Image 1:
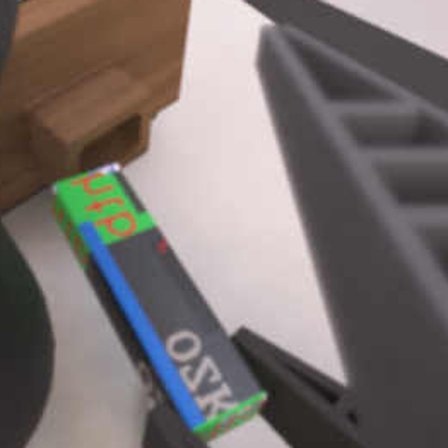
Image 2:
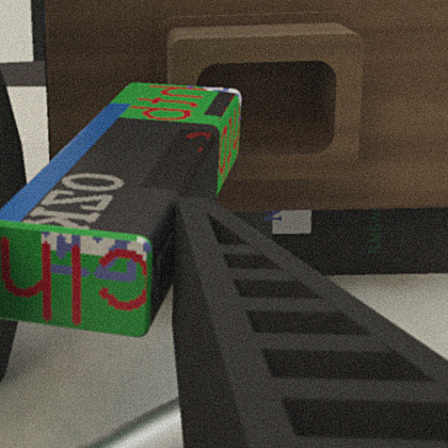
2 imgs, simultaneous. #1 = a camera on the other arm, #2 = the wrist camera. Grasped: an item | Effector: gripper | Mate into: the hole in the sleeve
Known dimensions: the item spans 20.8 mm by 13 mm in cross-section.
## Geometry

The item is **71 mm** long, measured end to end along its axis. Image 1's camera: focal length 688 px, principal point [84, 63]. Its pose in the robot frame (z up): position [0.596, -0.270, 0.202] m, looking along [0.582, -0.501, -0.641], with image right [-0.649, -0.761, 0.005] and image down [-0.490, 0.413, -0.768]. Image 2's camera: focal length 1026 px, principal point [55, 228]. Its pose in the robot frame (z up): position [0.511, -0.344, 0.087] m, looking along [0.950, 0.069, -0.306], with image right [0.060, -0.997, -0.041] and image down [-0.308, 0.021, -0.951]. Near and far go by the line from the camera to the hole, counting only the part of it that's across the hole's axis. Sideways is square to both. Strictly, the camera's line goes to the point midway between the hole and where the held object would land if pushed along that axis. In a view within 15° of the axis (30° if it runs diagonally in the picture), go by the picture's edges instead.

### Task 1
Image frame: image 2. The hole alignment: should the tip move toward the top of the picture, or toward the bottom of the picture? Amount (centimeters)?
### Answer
Up, 0.10 cm
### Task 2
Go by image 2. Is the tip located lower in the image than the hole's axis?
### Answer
Yes
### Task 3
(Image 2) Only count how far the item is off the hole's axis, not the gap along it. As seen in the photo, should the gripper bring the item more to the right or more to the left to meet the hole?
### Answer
It should bring it more to the right.
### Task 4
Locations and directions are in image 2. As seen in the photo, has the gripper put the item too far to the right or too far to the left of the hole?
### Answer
It has put it too far to the left.
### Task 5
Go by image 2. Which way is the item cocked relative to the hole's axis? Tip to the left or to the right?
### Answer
Right
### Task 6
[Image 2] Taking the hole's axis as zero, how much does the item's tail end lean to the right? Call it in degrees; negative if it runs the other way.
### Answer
-14.4
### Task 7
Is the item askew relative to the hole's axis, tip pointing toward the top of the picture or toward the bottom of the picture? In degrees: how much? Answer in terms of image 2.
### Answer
Up, 4.0°
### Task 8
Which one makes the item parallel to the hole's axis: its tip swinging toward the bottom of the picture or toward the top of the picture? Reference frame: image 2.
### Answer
Down
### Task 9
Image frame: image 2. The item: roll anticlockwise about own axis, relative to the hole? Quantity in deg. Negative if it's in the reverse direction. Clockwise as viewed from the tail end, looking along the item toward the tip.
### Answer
-2.4
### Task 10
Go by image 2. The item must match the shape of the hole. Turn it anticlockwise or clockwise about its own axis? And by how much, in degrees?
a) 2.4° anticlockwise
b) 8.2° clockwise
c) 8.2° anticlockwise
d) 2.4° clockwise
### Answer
a
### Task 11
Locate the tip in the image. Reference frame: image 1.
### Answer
[84, 186]
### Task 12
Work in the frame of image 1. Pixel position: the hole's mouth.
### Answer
[110, 148]
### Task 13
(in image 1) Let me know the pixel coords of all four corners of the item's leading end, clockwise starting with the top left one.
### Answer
[53, 184], [116, 162], [112, 189], [51, 210]
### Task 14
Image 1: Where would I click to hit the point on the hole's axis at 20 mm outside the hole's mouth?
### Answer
[157, 187]
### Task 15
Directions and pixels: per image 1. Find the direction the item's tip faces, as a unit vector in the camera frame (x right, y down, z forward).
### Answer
[-0.44, -0.62, 0.65]
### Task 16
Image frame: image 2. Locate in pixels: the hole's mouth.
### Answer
[265, 109]
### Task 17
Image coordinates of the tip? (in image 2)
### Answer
[182, 120]
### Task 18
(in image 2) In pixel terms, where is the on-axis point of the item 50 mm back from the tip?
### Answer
[110, 217]
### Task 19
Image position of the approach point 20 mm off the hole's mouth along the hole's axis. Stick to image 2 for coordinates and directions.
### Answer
[281, 133]
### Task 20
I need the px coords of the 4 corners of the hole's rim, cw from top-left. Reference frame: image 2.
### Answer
[196, 64], [337, 59], [333, 154], [196, 157]
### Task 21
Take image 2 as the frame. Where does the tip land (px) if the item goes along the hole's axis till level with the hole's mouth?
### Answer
[180, 113]
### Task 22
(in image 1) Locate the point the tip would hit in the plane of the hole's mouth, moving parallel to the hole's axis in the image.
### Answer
[71, 174]
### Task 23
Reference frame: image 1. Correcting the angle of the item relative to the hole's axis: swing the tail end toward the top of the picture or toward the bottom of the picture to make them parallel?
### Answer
Up
